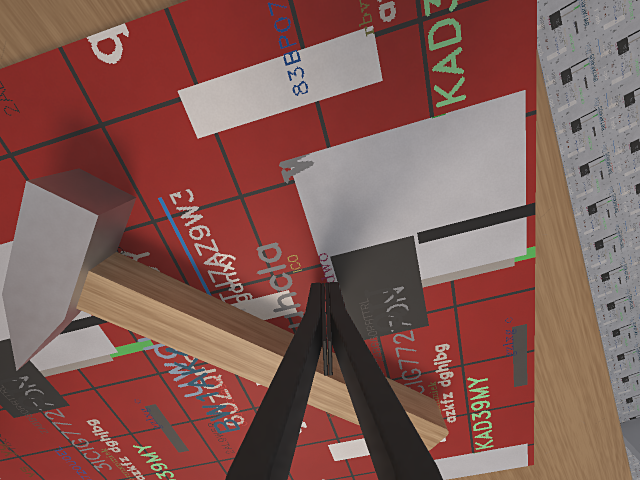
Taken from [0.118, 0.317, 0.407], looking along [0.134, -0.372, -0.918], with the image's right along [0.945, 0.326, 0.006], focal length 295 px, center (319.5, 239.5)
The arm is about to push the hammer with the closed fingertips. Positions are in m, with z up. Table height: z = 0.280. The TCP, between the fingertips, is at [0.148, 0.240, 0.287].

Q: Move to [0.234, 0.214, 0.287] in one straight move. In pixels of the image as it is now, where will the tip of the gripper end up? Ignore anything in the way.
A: [456, 377]

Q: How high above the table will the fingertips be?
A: 0.007 m

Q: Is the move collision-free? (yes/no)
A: yes

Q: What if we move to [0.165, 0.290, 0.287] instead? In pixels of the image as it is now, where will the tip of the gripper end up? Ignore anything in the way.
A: [402, 215]
